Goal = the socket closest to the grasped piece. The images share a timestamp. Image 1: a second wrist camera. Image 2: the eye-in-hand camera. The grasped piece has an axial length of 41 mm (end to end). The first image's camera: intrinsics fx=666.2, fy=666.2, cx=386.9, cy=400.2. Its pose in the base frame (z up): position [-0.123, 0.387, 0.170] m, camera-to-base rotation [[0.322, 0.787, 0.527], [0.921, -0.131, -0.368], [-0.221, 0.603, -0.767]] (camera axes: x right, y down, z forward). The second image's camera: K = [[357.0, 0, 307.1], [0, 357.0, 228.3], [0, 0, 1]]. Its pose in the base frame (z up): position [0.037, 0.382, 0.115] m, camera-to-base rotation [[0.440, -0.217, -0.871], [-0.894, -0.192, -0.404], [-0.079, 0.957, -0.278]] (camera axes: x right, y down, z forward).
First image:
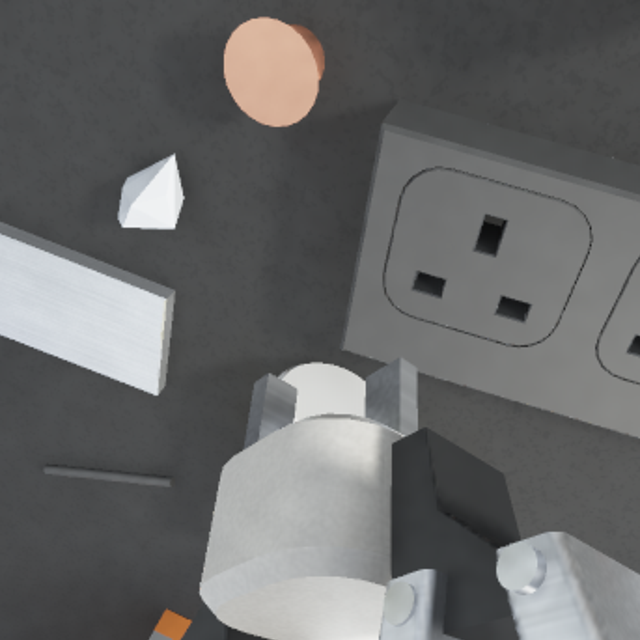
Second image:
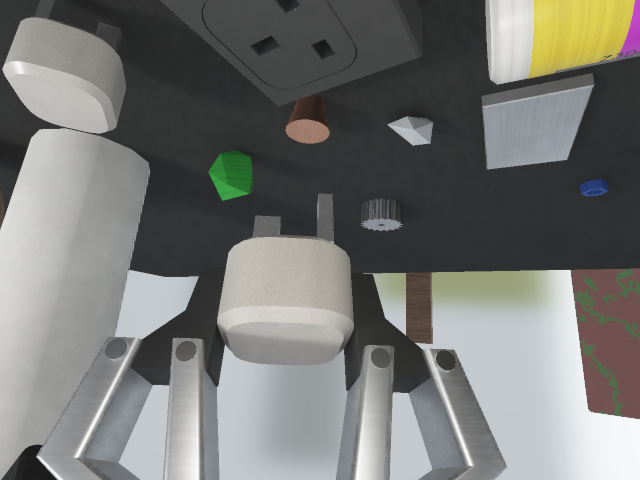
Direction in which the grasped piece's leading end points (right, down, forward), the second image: [0.02, -0.81, 0.58]
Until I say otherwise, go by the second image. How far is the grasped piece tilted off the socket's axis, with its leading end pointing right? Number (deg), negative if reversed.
-1
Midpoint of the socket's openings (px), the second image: (282, 38)
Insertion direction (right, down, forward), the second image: [0.08, -0.96, 0.28]
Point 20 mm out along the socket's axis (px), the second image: (276, 89)
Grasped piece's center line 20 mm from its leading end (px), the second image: (288, 274)
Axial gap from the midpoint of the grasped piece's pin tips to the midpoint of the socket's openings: 59 mm
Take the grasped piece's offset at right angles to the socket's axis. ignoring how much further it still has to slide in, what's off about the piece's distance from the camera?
it's too far
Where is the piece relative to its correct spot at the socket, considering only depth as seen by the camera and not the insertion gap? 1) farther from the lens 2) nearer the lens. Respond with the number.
1
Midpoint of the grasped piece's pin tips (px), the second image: (291, 219)
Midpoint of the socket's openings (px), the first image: (481, 263)
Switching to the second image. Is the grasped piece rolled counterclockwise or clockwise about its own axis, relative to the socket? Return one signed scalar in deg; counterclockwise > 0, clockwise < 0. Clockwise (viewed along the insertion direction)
-36
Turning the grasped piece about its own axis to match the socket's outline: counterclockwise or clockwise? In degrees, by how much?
36° counterclockwise
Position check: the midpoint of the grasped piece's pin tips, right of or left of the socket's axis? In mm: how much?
9 mm right
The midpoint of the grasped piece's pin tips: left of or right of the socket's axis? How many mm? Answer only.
9 mm right
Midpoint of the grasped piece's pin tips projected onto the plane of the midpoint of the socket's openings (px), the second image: (306, 67)
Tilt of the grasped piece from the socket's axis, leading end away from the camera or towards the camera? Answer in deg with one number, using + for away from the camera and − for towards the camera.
+20
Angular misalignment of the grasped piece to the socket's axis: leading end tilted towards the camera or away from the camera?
Away
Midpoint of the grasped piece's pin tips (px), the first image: (360, 388)
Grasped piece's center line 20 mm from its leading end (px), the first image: (355, 490)
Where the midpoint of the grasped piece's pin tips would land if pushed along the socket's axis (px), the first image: (421, 245)
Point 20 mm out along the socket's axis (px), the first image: (470, 304)
